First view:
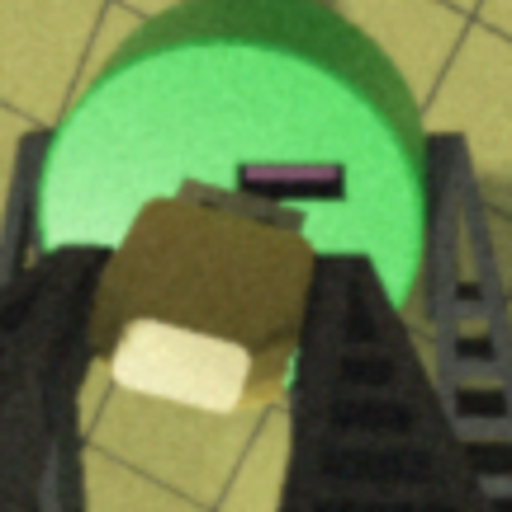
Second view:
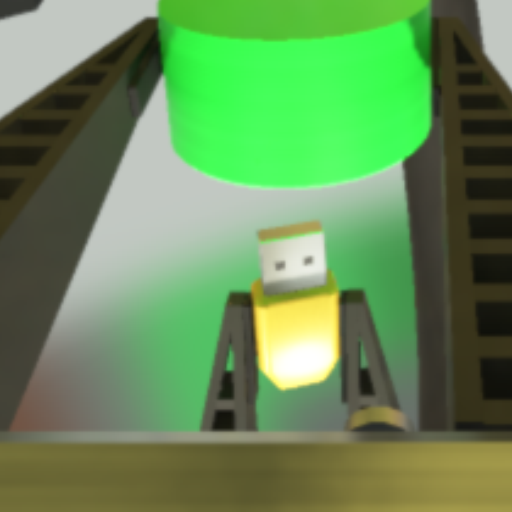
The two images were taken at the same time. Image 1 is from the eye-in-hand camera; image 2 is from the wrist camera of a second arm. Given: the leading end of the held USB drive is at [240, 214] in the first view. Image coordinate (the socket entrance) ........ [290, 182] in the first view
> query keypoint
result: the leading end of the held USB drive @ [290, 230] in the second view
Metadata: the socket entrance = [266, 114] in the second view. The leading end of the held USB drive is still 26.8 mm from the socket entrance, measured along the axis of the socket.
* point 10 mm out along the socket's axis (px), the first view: [281, 215]
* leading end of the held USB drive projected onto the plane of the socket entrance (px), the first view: [271, 126]

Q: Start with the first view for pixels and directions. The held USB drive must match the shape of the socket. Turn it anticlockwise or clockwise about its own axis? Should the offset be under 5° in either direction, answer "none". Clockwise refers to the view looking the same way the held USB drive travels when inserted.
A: anticlockwise

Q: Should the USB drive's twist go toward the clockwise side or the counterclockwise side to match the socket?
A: counterclockwise
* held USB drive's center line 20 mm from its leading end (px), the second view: [296, 319]
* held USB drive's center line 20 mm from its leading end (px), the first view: [207, 297]

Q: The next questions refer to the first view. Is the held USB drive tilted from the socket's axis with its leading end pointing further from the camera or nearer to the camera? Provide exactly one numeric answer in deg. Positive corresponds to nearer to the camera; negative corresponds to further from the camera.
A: 0

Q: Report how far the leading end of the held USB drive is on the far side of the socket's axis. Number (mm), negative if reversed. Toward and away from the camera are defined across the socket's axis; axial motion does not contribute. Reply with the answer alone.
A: -5.5

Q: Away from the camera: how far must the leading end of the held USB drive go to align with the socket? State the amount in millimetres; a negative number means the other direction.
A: +5.5

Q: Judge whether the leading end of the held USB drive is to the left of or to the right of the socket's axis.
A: left

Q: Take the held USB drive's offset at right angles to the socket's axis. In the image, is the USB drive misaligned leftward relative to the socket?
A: Yes
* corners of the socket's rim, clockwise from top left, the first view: [233, 161], [346, 162], [347, 203], [235, 202]

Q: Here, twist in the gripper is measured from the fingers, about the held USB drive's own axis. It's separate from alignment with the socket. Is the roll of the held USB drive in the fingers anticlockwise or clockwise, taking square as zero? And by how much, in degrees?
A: clockwise, 15°
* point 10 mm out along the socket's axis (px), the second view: [270, 166]
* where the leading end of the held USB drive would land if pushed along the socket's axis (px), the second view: [283, 98]
